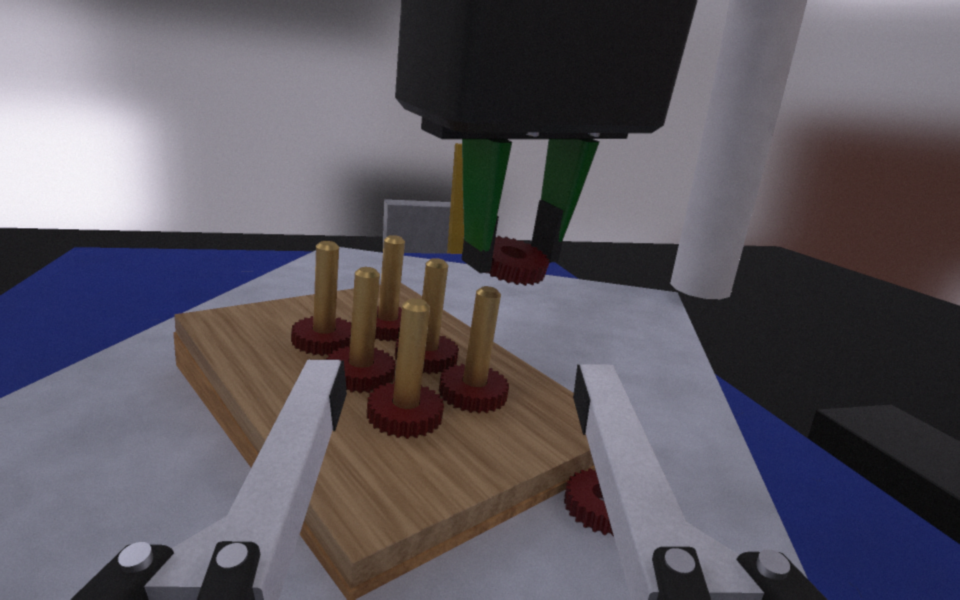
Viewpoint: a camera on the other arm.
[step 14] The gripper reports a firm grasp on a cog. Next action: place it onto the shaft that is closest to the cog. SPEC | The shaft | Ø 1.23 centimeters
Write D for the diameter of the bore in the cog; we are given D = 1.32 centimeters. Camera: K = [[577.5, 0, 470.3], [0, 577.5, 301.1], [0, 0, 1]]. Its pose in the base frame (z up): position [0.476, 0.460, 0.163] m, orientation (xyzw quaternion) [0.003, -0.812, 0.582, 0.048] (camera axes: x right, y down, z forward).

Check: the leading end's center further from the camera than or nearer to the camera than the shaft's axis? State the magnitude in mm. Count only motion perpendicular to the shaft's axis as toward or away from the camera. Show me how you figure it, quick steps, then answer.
Leading end at (509,267), shaft at (489,289)
Gap along the axis ≈ 10.0 mm
Pushed straight on, it lands at (505,285)
Its miss has a component of 6.0 px further from the camera
Scale that way ≈ 0.71 px/mm
Offset = 6.0 / 0.71 = 8.5 mm
=> 8.5 mm further

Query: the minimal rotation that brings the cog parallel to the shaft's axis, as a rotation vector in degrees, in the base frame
[7, 6, 0]

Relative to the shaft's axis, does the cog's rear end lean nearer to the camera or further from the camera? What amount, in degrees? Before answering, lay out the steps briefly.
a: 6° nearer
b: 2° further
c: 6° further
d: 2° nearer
If it were straight, the cog would be seen about 72° from end-on
It's seen about 66° from end-on
Its rear end leans 72 - 66 = 6° nearer to the camera, so its leading end points further from the camera
=> a

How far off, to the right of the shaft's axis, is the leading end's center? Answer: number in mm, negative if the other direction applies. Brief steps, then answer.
Leading end at (509,267), shaft at (489,289)
Gap along the axis ≈ 10.0 mm
Pushed straight on, it lands at (505,285)
Its miss has a component of 16.0 px to the right
Scale that way ≈ 2.04 px/mm
Offset = 16.0 / 2.04 = 7.8 mm
=> 7.8

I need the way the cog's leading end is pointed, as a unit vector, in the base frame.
[0.15, -0.19, -0.97]

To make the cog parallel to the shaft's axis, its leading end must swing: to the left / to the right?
right

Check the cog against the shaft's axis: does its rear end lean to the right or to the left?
right

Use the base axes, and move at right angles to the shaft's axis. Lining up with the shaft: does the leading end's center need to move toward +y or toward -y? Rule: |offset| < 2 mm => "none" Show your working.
Move to the right ≈ -7.8 mm, along [-0.99, 0.14, -0.06]
Move further from the camera ≈ -8.4 mm, along [-0.15, -0.99, 0.06]
y: -7.8 × 0.14 + -8.4 × -0.99 = 7.2 mm
=> +y

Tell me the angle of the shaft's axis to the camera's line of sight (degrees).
69

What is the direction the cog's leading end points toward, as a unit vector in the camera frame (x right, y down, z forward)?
[-0.24, 0.85, 0.47]
